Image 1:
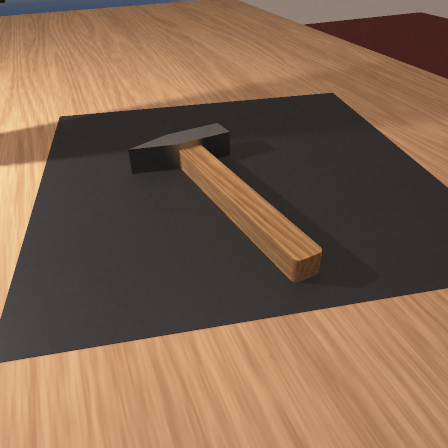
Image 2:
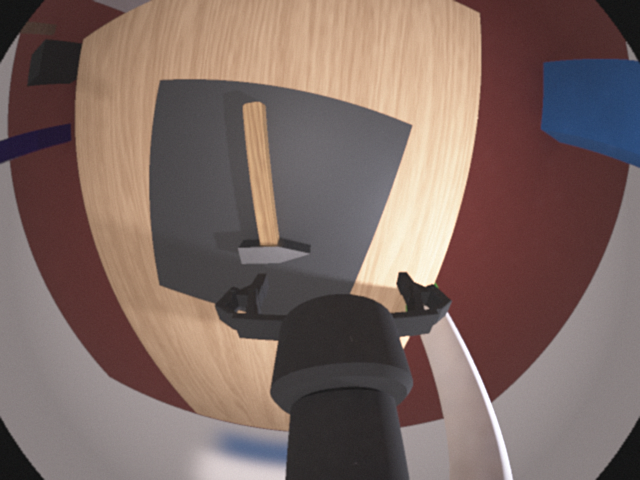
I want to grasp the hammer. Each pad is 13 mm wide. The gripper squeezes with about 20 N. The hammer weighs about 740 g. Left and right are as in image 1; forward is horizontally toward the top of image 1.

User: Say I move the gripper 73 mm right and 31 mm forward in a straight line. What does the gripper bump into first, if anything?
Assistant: Nothing
